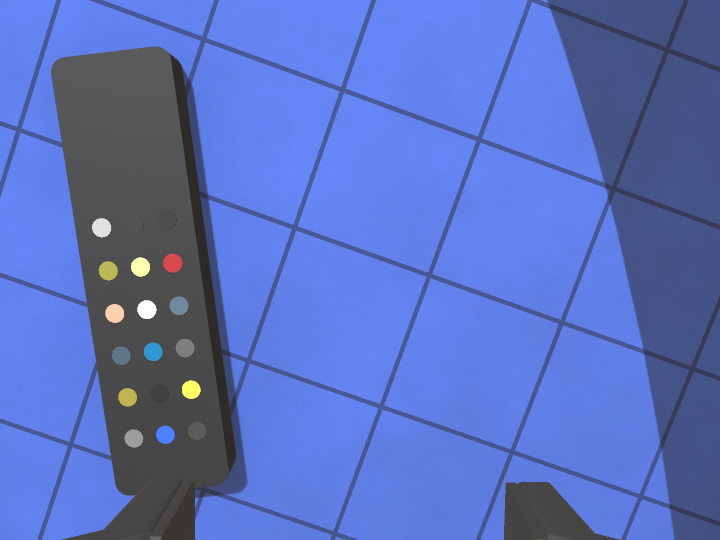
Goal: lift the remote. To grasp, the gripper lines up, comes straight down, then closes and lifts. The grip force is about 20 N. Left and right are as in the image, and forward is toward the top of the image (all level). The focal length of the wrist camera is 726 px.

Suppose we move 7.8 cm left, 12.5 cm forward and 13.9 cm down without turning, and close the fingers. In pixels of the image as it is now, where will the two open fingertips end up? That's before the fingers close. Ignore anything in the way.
(60, 40) and (227, 42)

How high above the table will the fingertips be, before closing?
0.3 cm

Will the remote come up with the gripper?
No.
